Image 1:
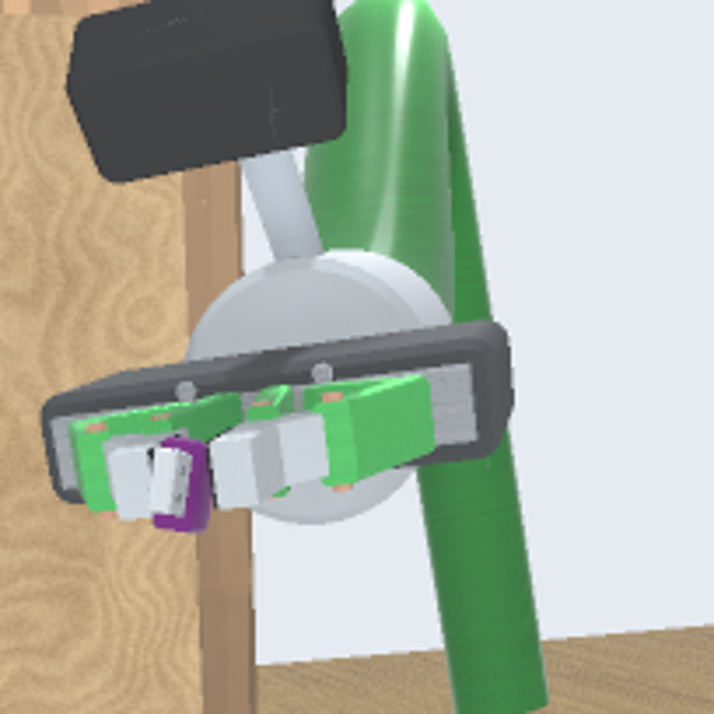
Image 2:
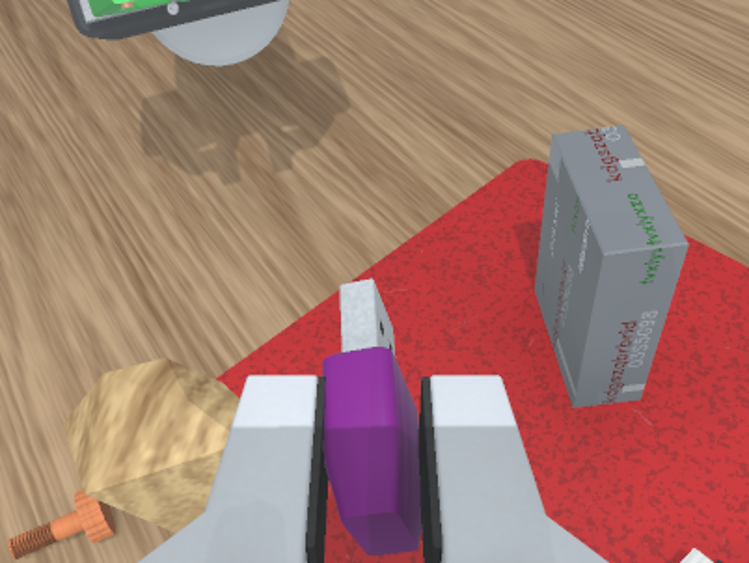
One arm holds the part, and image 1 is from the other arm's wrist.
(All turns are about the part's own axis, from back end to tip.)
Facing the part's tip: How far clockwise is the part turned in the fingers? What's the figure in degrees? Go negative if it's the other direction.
13.7

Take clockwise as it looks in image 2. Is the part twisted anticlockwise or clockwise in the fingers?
Anticlockwise

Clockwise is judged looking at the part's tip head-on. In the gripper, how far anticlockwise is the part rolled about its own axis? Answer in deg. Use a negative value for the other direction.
-13.7

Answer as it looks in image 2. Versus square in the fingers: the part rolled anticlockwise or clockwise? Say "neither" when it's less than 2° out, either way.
Anticlockwise
